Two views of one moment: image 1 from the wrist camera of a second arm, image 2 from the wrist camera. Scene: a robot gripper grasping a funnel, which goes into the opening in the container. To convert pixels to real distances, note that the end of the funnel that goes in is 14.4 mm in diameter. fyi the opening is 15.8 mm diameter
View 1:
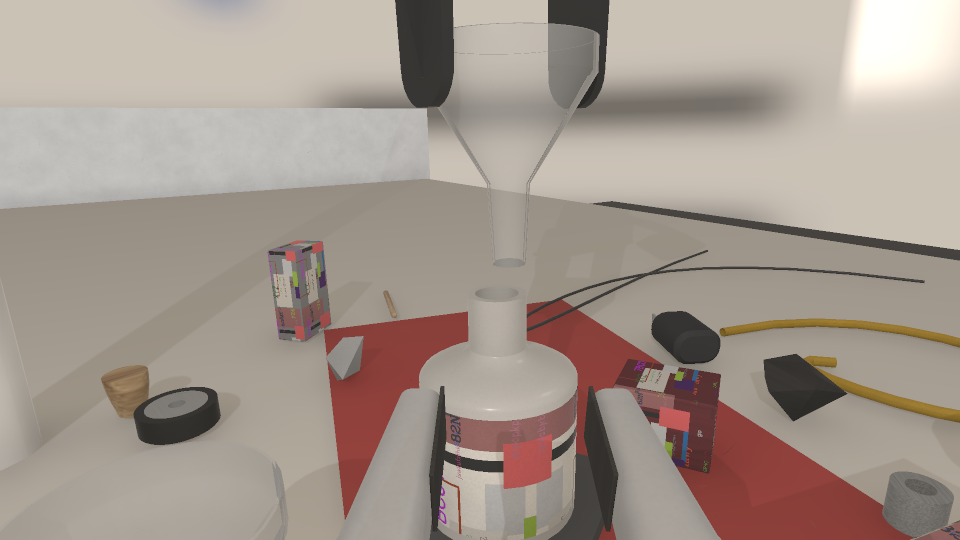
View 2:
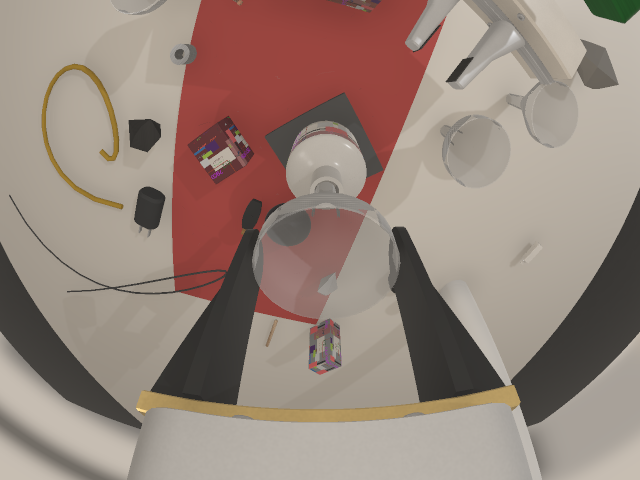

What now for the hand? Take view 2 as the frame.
Move the funnel 1 mm to the right and 6 mm away from the viewer. Then slide it straight in.
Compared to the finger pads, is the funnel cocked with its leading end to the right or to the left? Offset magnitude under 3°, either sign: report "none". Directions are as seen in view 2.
none
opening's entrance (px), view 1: (496, 292)
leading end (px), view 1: (509, 263)
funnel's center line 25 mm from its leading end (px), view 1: (508, 190)
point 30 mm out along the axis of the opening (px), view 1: (495, 210)
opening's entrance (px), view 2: (326, 192)
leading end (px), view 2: (325, 190)
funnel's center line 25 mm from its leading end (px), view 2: (325, 211)
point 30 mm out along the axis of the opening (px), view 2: (327, 215)
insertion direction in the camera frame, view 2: [0.00, -0.58, 0.82]
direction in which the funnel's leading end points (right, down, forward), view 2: [0.00, -0.59, 0.81]
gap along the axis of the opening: 12 mm
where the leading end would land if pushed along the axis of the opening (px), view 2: (325, 182)
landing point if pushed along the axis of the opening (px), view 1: (509, 296)
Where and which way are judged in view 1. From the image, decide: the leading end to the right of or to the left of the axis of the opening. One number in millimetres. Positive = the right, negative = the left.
5
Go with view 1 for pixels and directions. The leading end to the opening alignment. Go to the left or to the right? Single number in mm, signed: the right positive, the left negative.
-5
